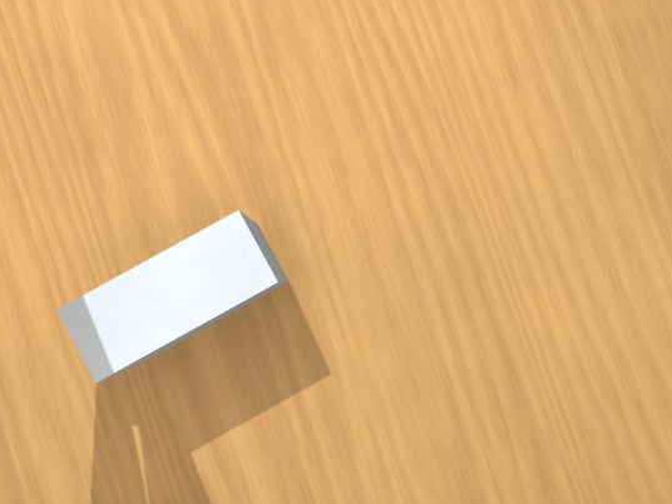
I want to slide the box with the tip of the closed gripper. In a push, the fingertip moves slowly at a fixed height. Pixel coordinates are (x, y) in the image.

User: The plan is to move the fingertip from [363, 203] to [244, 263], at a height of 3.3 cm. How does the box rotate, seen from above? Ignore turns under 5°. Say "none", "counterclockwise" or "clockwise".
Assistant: none
